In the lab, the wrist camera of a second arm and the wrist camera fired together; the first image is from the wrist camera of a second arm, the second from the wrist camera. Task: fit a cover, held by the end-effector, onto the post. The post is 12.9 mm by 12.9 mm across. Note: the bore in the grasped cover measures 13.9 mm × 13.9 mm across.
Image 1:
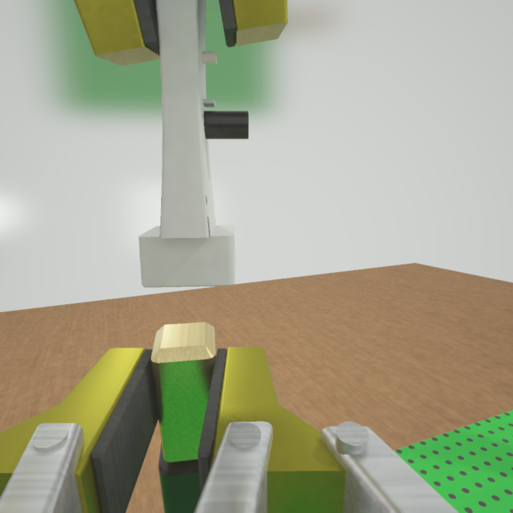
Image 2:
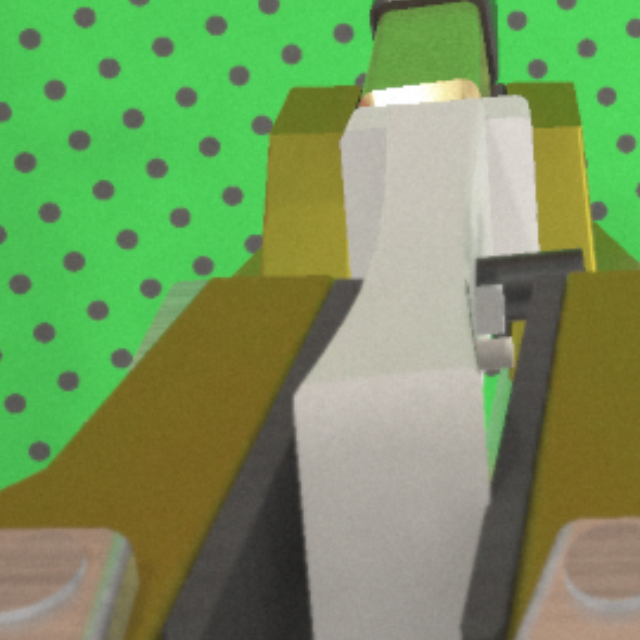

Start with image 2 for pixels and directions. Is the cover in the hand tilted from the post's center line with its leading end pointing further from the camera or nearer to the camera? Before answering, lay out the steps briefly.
Leading end at [445, 184]
50 mm back along its center line: [419, 423]
If it were straight, that would be at [424, 549]
The difference has a component of 118.0 px nearer to the camera
At about 13.66 px/mm, that's 118.0 / 13.66 = 8.6 mm
Its back end leans asin(8.6 / 50) = 10° that way, so its leading end points further from the camera
Final answer: Further
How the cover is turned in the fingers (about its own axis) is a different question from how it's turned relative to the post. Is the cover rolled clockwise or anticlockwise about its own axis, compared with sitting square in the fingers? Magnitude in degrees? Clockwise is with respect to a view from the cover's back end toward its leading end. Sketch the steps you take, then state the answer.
Across its leading end, its midline runs from [356, 192] to [532, 177]
Square in the fingers, that would run from [356, 189] to [533, 179]
So it's rolled about 2° anticlockwise
Final answer: 2° anticlockwise
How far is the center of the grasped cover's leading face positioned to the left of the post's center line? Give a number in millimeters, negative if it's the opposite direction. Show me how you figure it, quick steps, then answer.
Leading end at [445, 184], post at [425, 146]
Gap along the axis ≈ 12.8 mm
Pushed straight on, it lands at [448, 130]
Its miss has a component of 22.1 px to the right
Scale that way ≈ 9.39 px/mm
Offset = 22.1 / 9.39 = 2.4 mm
Final answer: -2.4
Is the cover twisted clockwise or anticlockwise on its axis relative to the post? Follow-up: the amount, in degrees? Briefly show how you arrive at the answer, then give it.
Across its leading end, its midline runs from [356, 192] to [532, 177]
Matched to the post, that would run from [357, 198] to [532, 170]
So it's rolled about 4° clockwise
Final answer: 4° clockwise
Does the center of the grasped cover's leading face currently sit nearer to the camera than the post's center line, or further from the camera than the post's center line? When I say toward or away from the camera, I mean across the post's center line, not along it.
Nearer
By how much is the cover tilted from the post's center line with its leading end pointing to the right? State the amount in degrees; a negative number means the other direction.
1
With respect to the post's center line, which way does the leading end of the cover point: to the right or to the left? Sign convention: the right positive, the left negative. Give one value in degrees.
1
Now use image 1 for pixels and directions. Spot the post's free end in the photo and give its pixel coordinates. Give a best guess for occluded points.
[183, 334]
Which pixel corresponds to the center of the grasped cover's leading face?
[193, 275]
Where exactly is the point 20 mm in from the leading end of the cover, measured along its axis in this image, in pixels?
[189, 175]
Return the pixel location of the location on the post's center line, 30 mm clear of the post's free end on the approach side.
[172, 194]
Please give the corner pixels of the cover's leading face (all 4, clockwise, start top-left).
[159, 267], [235, 265], [235, 286], [140, 288]
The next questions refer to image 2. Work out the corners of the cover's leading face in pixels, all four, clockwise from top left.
[350, 106], [528, 93], [537, 259], [363, 275]
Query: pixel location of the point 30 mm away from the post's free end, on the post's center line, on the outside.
[411, 294]
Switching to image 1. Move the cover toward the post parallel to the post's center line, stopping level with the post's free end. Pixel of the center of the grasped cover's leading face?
[197, 329]
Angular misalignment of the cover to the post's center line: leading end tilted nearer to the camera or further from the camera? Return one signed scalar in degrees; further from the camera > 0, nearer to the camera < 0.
-10
